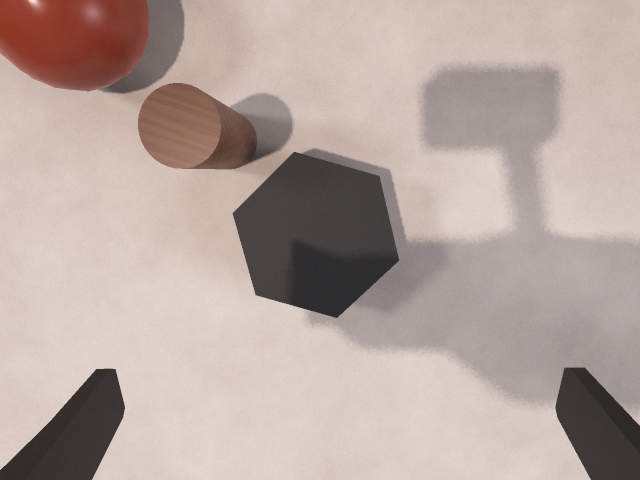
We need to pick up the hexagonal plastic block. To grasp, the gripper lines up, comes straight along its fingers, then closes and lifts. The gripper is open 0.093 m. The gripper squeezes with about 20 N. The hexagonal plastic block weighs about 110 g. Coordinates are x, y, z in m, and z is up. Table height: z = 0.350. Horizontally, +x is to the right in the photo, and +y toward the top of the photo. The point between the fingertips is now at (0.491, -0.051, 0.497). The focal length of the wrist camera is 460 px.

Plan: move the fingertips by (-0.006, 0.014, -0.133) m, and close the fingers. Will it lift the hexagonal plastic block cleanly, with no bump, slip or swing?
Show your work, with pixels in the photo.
Open fingertips: (229, 236) and (418, 234)
Their height above the table: 0.014 m
Way in: clear.
The fingers overlap it by 0.019 m from their tips.
Width at the pads: 0.073 m
Once gripped, the pads press on it about 5° from head-on.
Weight: about 110 g
Center of mass: (317, 232)
The pads can hold that.
Answer: Yes

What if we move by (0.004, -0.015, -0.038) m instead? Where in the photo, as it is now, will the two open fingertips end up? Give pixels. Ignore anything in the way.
(195, 375) and (507, 375)
